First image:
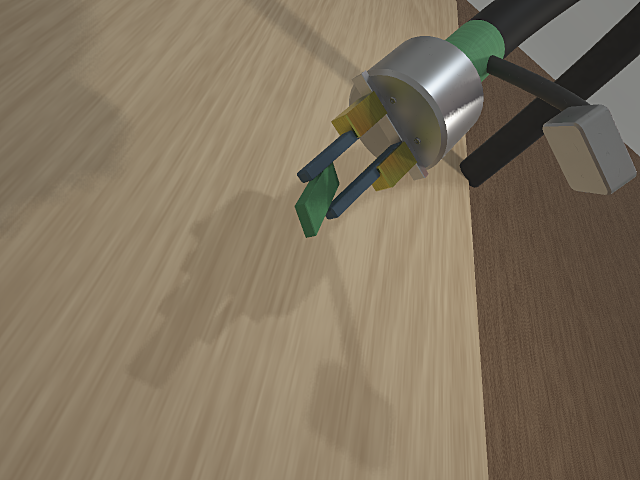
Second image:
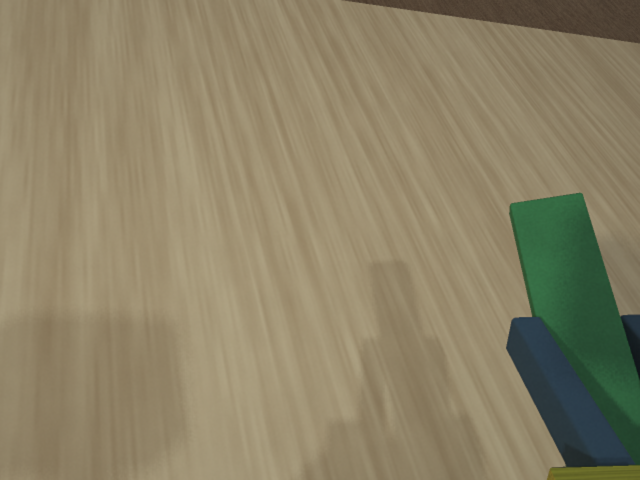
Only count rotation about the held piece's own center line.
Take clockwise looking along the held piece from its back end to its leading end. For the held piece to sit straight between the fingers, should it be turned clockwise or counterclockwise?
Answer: clockwise

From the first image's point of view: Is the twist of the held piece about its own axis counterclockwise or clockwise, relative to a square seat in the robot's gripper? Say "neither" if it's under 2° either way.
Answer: clockwise

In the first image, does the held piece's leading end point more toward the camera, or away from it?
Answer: toward

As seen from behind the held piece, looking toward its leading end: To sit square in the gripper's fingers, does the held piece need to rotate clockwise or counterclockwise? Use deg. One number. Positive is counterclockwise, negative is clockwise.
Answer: -16.4
